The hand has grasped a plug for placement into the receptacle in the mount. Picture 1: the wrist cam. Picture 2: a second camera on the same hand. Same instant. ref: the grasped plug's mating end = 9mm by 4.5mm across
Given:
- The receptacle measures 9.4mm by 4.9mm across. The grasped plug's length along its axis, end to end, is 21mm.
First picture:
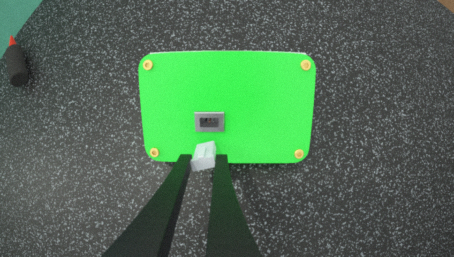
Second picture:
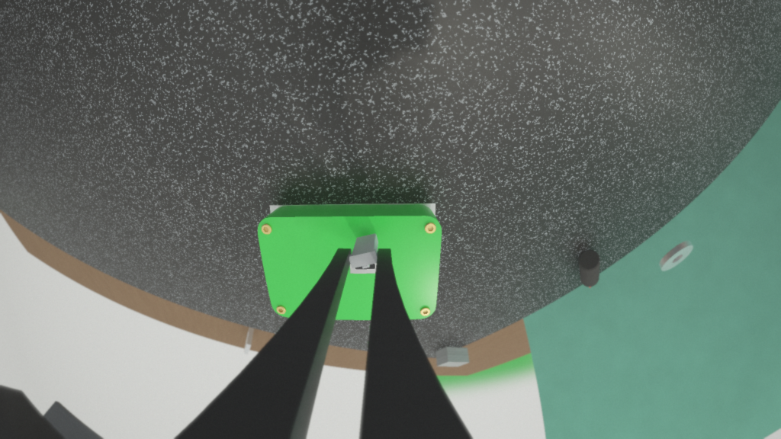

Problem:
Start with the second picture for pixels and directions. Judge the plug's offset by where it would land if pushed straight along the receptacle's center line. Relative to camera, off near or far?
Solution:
Near

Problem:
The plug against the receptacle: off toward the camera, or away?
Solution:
toward the camera

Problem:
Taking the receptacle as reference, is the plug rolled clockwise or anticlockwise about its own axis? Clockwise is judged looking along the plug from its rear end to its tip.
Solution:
Anticlockwise

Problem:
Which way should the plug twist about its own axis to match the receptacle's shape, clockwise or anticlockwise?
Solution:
Clockwise

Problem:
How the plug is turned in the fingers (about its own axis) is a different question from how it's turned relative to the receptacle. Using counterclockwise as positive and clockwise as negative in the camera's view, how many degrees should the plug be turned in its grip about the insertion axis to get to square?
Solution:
-14°

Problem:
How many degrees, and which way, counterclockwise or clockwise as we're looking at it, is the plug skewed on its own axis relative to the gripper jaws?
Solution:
14 degrees counterclockwise
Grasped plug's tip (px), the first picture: (206, 146)
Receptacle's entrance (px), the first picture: (209, 122)
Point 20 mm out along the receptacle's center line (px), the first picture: (204, 136)
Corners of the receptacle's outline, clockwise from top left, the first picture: (199, 117), (218, 117), (218, 127), (199, 127)
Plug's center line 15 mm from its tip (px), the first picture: (204, 158)
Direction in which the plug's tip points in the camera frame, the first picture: [0.00, -0.30, 0.95]
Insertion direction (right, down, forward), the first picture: [0.03, -0.30, 0.95]
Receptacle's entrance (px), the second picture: (364, 264)
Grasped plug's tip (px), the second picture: (367, 239)
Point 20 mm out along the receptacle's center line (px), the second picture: (362, 286)
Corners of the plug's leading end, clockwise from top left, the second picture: (356, 237), (375, 232), (378, 242), (359, 246)
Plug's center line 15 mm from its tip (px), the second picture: (364, 253)
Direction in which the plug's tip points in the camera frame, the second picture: [0.00, -0.30, 0.95]
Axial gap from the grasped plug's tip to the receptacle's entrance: 0 mm
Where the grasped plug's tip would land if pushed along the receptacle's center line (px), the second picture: (367, 239)
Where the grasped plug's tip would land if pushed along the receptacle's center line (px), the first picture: (206, 146)

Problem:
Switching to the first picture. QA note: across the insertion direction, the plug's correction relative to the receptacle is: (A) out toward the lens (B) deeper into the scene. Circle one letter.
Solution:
A

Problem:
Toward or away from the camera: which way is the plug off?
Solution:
Away from the camera
